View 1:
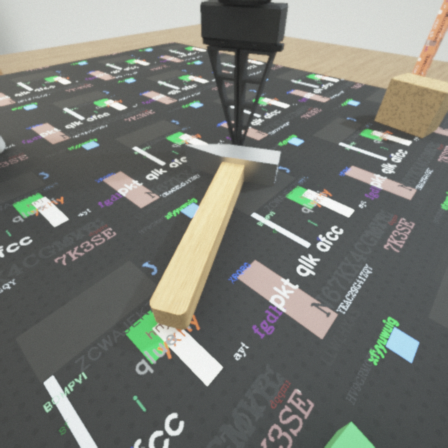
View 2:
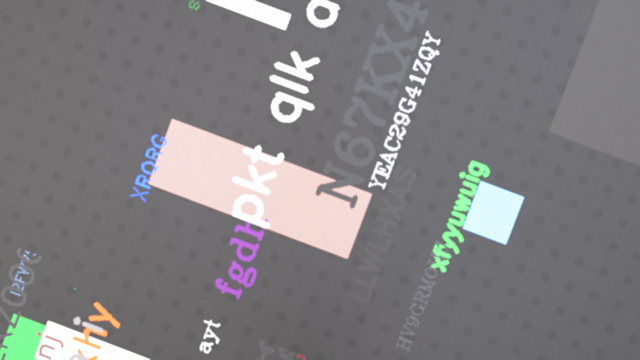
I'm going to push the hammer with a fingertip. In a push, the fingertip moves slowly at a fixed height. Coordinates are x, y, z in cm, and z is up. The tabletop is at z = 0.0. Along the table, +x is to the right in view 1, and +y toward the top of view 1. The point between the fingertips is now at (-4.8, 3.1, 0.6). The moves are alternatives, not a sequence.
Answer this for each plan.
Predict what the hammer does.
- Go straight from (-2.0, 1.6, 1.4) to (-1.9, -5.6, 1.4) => It slides, and turns clockwise by about 35° (seen from above).
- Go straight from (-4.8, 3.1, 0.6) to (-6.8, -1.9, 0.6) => It slides, and turns counterclockwise by about 10° (seen from above).
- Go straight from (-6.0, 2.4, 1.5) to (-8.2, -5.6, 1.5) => It slides, and turns counterclockwise by about 50° (seen from above).
